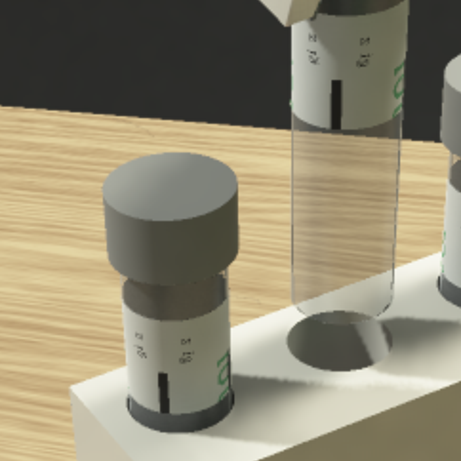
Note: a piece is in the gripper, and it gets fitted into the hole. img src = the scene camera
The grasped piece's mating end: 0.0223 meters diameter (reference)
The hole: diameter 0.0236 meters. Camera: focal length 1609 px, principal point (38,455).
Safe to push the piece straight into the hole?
Yes. It's lined up and straight, so push it straight in.
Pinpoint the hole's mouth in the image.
(339,340)
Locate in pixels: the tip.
(341,298)
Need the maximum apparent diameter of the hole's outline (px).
106
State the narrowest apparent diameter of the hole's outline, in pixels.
60
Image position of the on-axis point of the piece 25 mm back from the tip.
(344,200)
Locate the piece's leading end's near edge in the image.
(340,324)
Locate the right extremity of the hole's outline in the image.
(392,341)
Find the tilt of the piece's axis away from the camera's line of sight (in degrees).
56
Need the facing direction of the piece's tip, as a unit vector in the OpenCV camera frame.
[0.10, 0.77, 0.63]
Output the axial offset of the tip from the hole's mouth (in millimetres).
11
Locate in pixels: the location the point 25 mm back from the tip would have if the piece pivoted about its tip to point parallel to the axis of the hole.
(344,199)
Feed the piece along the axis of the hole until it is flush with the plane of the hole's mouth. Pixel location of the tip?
(340,340)
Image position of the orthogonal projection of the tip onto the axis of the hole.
(340,298)
